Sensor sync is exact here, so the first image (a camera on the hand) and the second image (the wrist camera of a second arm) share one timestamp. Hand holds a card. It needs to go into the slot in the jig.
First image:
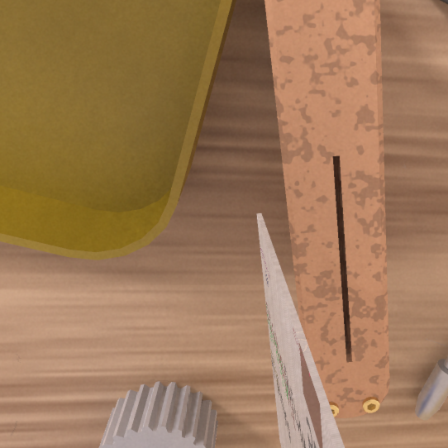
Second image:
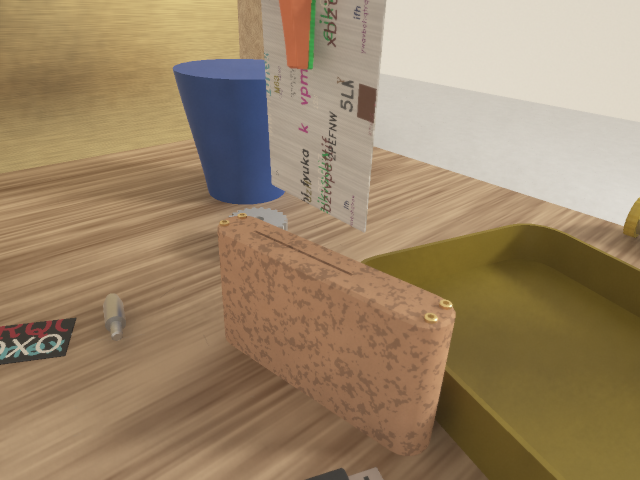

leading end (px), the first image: (271, 333)
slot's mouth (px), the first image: (343, 268)
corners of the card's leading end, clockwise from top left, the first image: (257, 220), (261, 219), (282, 432), (278, 433)
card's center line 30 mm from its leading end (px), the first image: (295, 428)
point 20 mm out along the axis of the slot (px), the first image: (353, 321)
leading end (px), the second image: (315, 206)
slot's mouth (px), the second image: (299, 251)
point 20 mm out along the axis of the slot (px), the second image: (300, 206)
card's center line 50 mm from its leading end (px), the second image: (316, 93)
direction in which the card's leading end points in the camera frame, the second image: [-0.02, 0.78, 0.63]
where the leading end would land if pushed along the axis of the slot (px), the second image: (314, 233)
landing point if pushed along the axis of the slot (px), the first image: (271, 299)
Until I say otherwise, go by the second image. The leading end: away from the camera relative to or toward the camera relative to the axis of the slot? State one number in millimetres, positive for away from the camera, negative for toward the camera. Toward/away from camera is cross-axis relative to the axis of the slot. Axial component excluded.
16.9
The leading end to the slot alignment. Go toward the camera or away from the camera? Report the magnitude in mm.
toward, 16.9 mm
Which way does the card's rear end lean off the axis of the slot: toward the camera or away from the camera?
toward
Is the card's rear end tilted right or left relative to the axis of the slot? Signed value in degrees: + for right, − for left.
-1
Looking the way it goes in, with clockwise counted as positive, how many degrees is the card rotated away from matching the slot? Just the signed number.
+2
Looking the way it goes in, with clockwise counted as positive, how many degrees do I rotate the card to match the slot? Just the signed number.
-2
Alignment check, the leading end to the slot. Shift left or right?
left
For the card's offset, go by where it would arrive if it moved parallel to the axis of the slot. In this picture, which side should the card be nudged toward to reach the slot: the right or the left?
It should be nudged toward the left.
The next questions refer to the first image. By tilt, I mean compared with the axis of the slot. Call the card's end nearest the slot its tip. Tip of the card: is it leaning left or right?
Left.
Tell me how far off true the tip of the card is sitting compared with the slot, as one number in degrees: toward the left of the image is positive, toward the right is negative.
9°
